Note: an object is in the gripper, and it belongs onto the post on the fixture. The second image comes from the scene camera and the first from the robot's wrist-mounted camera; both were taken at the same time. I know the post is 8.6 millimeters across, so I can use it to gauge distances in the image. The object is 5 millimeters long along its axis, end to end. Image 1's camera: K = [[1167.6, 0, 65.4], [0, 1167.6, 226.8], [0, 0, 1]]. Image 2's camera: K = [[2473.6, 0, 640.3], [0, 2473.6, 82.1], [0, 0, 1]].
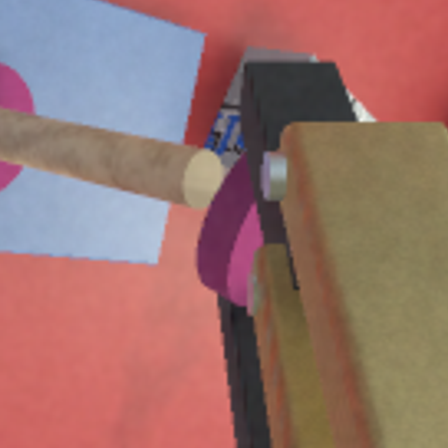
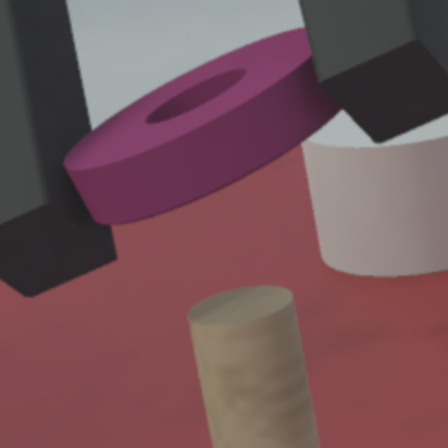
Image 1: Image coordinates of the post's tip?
[203, 179]
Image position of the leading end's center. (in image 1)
[249, 209]
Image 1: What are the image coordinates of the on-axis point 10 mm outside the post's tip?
[260, 192]
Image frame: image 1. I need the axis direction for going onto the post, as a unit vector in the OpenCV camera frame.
[-0.69, -0.20, 0.70]
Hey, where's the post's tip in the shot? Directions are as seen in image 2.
[240, 305]
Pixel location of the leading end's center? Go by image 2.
[225, 151]
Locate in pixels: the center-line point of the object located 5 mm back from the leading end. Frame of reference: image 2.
[197, 98]
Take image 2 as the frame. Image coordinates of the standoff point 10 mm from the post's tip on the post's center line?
[218, 188]
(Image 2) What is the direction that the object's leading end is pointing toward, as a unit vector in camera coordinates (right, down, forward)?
[0.42, 0.87, 0.26]
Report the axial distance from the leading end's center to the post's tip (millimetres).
11.7 mm
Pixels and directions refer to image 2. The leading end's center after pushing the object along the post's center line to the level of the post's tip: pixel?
[250, 285]
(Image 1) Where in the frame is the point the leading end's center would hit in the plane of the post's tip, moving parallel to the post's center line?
[182, 193]
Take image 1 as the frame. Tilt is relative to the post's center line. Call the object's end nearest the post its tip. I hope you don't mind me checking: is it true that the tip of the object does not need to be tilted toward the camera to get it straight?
Yes
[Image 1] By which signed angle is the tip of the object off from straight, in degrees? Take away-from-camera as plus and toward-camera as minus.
-11.1°
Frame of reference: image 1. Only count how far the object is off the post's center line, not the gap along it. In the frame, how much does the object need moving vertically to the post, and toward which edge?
2.5 mm, toward the top edge
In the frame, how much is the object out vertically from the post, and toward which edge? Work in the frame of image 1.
2.5 mm, toward the bottom edge
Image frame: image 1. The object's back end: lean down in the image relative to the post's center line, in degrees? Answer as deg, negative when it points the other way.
13.2
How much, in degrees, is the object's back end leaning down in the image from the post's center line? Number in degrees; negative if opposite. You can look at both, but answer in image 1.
13.2
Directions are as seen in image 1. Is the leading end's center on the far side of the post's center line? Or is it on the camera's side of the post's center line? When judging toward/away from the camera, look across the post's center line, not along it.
Camera's side
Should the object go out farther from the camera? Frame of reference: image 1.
Yes
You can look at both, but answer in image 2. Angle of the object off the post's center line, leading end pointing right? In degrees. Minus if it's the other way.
17.0
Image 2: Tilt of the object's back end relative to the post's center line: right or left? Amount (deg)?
Left, 17.0°
